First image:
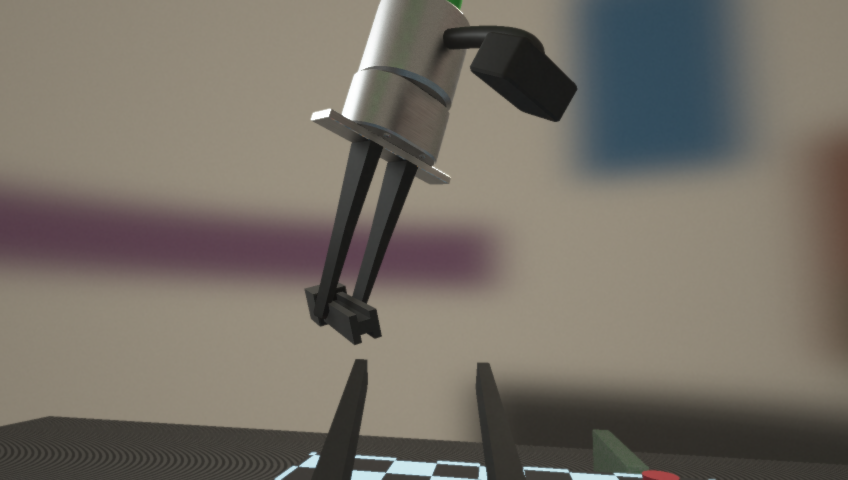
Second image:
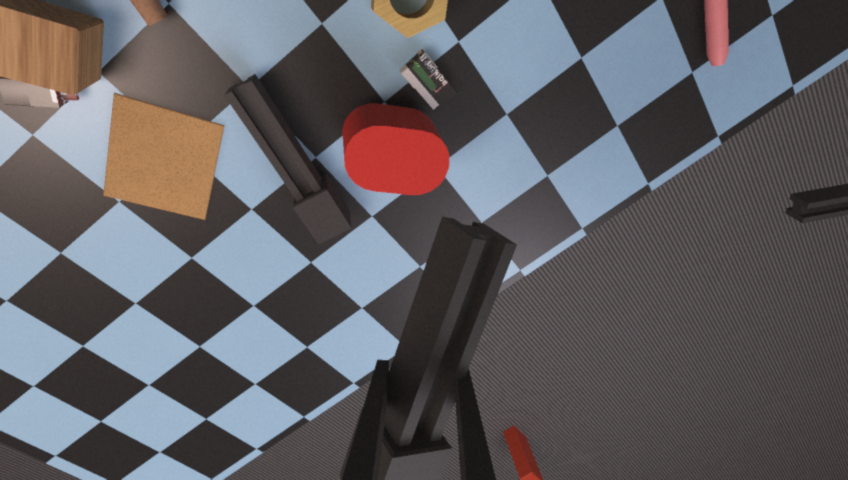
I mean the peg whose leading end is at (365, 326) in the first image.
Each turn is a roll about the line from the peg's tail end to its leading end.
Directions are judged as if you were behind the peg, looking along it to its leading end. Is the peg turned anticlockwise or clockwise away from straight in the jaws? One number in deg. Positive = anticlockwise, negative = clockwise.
-32
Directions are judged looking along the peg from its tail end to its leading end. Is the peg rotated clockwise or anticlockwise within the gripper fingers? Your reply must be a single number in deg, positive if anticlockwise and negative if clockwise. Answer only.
-32
